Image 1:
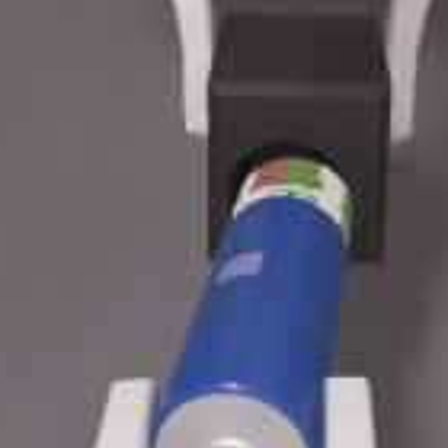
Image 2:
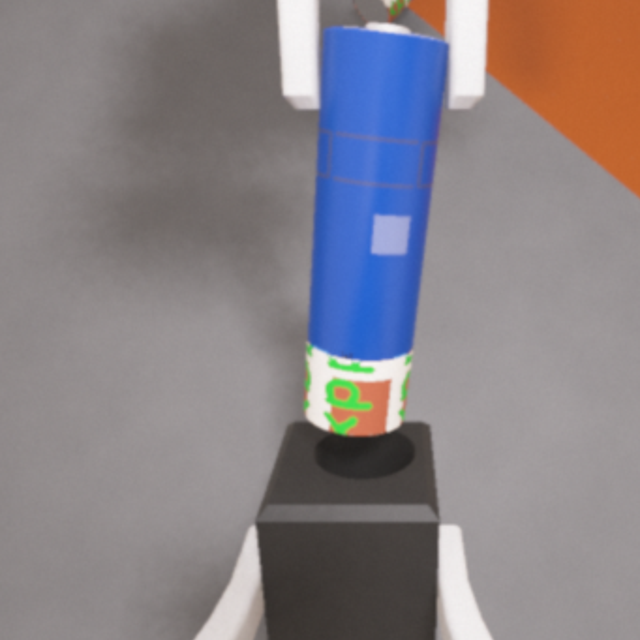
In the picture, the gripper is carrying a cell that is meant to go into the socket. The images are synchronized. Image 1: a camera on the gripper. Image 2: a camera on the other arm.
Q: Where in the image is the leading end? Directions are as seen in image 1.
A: (295,210)
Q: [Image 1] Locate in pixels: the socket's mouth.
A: (285,194)
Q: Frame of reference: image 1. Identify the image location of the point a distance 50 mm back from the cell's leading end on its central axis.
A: (255,367)
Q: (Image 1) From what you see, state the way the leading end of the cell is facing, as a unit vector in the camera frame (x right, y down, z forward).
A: [0.12, -0.33, 0.94]
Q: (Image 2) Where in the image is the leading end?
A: (354,411)
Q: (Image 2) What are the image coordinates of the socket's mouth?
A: (364,450)
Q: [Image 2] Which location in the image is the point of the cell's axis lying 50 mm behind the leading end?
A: (376,161)
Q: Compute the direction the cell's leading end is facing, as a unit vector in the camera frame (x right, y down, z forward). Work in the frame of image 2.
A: [-0.10, 0.91, 0.39]
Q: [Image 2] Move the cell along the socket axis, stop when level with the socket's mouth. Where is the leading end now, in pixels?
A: (355,454)
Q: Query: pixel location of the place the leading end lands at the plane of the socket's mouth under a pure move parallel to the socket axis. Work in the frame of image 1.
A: (295,186)
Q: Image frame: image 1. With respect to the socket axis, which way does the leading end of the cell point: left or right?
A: right
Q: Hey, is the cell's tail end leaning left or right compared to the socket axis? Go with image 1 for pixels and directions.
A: left
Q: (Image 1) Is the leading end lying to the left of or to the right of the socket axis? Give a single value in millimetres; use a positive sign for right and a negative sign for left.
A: 1.8
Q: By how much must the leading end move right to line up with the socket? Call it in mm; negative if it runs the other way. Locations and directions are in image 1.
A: -1.8
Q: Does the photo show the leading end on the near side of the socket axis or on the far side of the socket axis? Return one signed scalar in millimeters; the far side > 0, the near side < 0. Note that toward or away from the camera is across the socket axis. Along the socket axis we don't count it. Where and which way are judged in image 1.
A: -1.7
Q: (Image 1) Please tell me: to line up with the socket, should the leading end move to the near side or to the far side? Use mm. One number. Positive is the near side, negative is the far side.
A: -1.7
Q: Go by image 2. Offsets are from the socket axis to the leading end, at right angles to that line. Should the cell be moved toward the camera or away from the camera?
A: away from the camera
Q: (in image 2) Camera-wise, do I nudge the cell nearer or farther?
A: farther
